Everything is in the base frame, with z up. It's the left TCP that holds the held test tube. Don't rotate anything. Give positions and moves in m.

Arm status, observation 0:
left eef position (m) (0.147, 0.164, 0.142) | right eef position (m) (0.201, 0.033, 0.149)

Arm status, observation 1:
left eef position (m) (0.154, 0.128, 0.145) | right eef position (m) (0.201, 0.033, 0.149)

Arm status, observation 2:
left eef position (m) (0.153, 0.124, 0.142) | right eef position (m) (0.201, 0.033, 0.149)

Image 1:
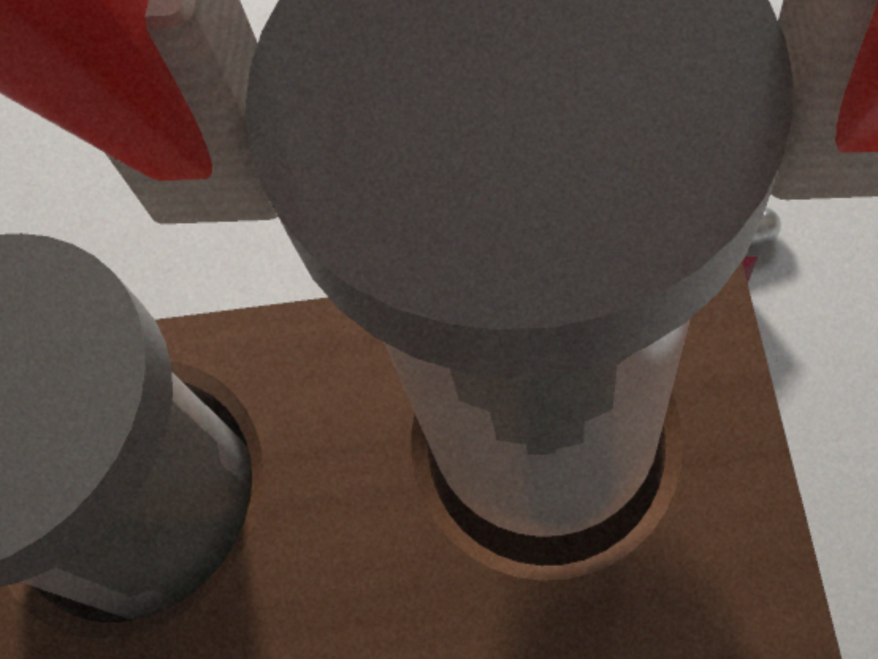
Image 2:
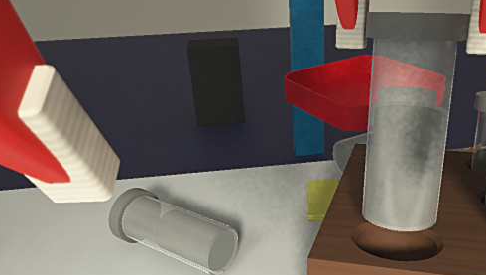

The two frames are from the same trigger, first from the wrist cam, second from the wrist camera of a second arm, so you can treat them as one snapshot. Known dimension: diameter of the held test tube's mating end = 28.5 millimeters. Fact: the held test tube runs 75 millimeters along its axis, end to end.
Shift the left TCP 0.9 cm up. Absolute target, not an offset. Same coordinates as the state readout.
(0.153, 0.124, 0.151)

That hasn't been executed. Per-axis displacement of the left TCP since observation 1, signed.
(-0.001, -0.004, -0.003)

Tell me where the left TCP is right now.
(0.153, 0.124, 0.142)
